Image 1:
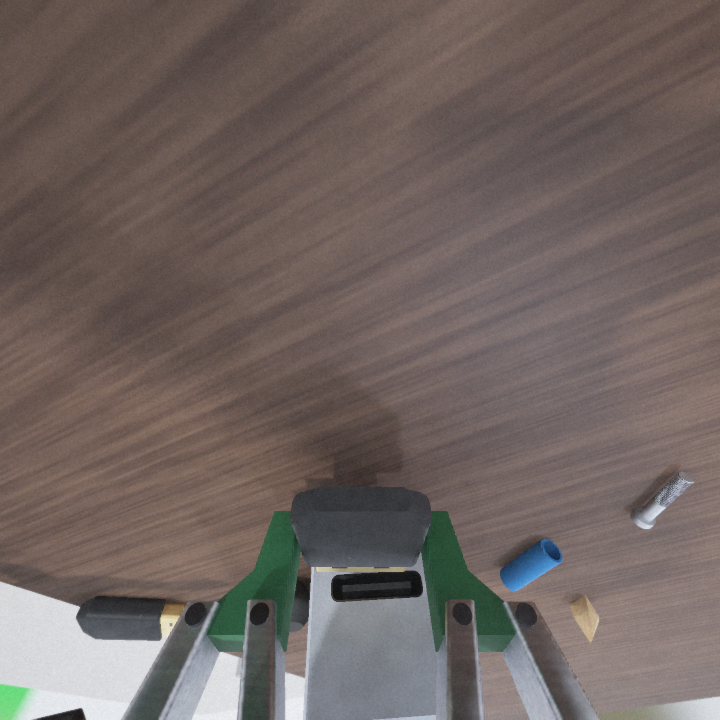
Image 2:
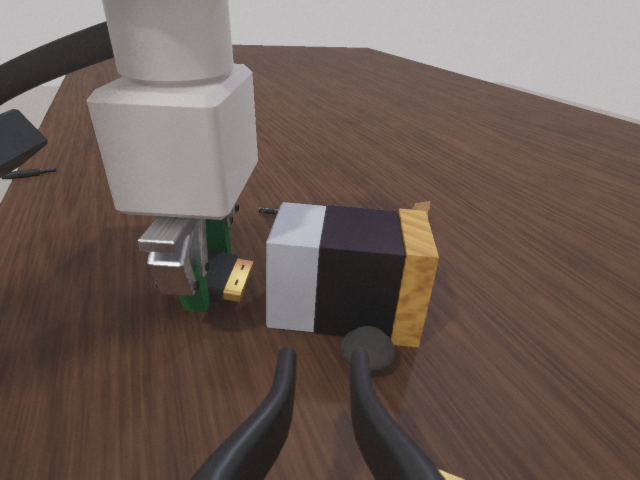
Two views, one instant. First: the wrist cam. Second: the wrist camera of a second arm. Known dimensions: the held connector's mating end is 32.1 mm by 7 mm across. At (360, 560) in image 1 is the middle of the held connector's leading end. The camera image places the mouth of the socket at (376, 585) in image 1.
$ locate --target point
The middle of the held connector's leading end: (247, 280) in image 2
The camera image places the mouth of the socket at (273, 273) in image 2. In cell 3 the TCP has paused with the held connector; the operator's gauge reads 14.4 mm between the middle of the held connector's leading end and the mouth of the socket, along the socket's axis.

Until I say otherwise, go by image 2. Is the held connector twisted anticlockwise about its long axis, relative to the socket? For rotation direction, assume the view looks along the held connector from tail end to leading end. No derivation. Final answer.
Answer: No

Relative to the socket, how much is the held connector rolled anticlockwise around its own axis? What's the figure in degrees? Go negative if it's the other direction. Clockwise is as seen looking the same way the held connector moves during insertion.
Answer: -3

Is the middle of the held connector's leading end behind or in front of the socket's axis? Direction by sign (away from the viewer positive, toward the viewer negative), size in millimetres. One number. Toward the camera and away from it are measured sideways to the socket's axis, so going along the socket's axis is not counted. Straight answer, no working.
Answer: -3.0

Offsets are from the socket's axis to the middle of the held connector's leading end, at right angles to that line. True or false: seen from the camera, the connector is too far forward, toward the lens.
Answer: True

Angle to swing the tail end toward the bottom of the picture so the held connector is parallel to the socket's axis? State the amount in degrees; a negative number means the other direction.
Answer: 4

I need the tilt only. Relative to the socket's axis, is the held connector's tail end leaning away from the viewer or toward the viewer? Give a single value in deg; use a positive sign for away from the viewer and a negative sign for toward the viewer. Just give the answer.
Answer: -3

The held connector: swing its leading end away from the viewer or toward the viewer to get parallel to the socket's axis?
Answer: Toward
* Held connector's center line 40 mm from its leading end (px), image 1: (361, 512)
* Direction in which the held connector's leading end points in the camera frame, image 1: [0.00, 0.74, 0.67]
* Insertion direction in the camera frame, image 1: [0.00, 0.80, 0.60]
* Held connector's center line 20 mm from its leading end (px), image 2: (213, 274)
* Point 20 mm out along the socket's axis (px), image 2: (240, 270)
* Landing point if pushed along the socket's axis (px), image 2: (271, 283)
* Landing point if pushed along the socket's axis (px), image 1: (360, 577)

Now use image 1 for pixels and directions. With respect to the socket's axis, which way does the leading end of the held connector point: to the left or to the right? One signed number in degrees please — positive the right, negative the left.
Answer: 0
